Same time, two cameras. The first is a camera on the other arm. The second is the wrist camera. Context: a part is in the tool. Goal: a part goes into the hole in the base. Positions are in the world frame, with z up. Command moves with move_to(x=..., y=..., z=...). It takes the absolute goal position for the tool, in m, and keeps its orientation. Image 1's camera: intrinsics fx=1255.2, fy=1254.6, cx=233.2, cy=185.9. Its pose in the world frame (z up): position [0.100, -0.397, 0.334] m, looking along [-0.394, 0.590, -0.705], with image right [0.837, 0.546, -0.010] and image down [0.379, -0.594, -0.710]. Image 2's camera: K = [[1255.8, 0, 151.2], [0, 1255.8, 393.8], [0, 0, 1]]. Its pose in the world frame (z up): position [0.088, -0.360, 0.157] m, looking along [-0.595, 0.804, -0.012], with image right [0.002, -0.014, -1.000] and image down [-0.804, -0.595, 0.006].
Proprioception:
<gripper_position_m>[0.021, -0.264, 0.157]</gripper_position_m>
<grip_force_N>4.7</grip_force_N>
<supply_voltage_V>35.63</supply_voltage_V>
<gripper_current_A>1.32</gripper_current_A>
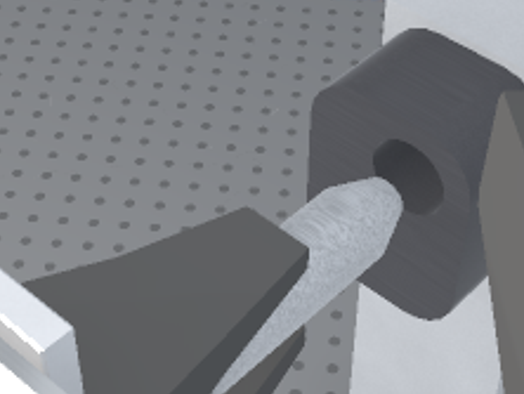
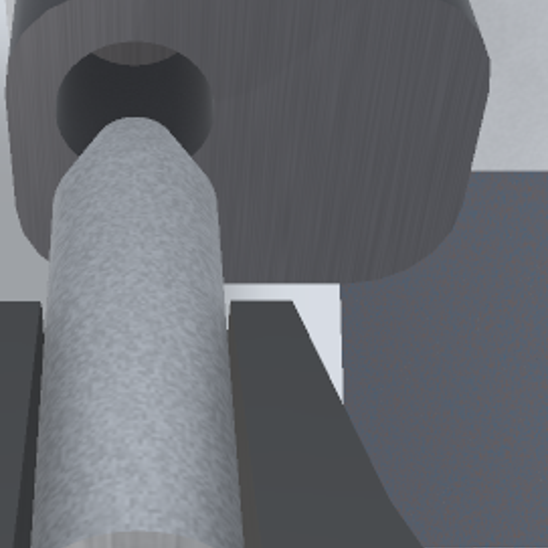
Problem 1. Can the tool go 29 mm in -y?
move_to(x=0.021, y=-0.293, z=0.157)
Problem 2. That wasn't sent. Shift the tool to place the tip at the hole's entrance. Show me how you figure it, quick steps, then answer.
Now at [0.021, -0.264, 0.157]
Move by [0.001, 0.007, 0.000]
x: 0.021 + 0.001 = 0.022
y: -0.264 + 0.007 = -0.257
z: 0.157 + 0.000 = 0.157
=> move_to(x=0.022, y=-0.257, z=0.157)
